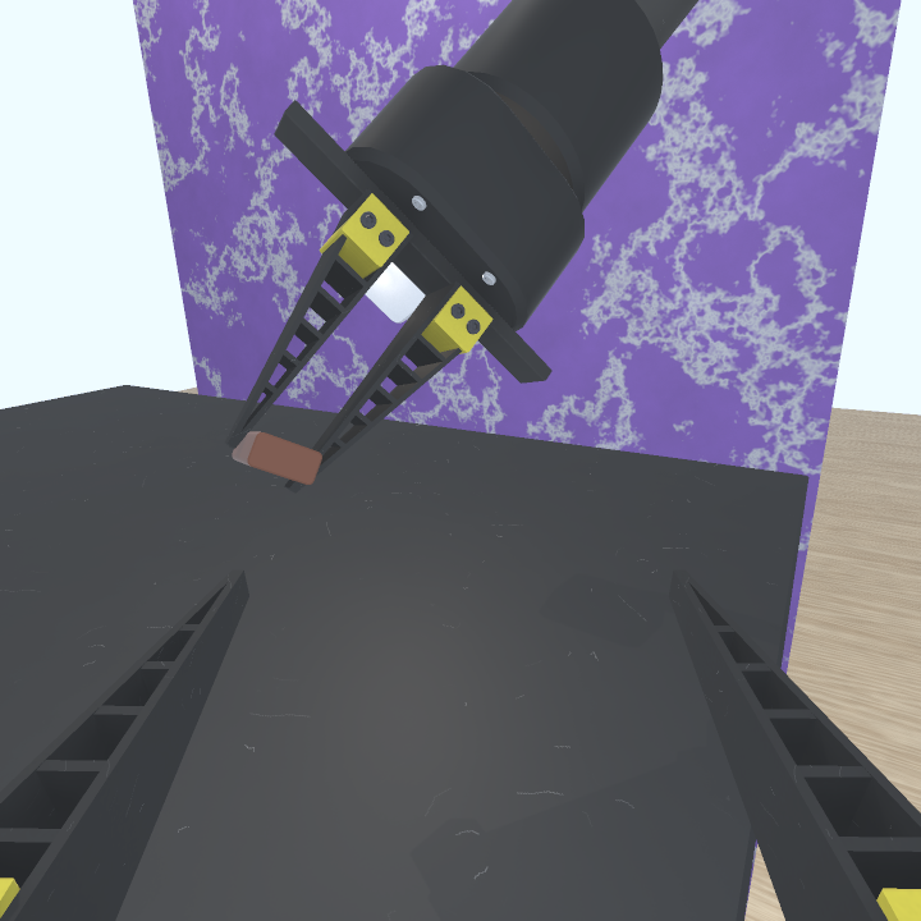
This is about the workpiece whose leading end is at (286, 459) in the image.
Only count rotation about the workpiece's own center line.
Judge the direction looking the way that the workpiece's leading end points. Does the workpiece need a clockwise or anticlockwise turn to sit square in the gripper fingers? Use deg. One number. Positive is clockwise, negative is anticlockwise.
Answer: -18
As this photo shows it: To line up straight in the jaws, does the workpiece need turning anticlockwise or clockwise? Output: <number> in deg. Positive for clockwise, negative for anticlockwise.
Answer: 18
